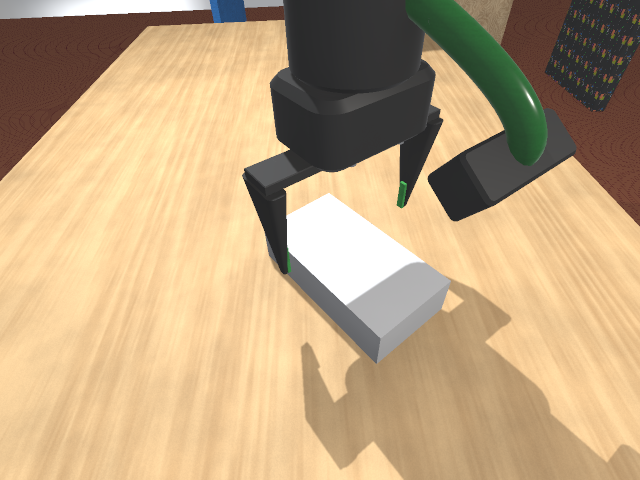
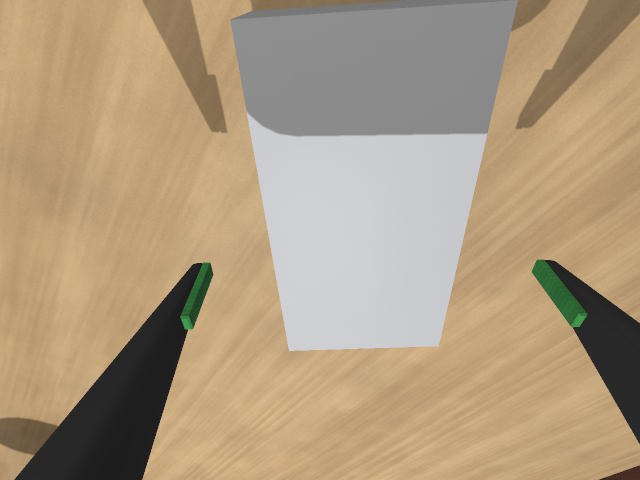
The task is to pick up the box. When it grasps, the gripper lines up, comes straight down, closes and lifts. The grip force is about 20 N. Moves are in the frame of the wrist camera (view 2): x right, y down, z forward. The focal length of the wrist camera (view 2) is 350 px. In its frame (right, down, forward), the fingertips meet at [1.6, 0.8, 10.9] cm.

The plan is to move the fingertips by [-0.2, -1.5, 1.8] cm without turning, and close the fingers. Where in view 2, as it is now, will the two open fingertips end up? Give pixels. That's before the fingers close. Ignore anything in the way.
[221, 222] and [497, 219]

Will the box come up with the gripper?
Yes.
